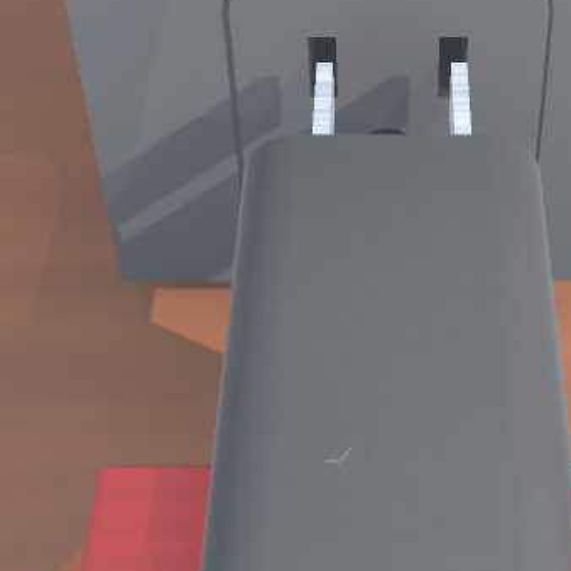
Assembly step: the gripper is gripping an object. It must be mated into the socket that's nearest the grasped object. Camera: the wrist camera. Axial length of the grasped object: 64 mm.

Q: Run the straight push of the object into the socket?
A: Yes. It's lined up and straight, so guide it straight in.
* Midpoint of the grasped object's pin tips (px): (391, 125)
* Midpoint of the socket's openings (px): (387, 107)
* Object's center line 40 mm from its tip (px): (391, 463)
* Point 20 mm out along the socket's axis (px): (387, 251)
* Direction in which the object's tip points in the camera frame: [0.00, -0.69, 0.72]
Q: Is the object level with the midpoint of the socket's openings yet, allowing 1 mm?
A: No
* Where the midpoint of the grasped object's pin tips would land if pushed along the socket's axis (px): (391, 106)
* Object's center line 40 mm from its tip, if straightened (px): (391, 463)
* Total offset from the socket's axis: 0.4 mm
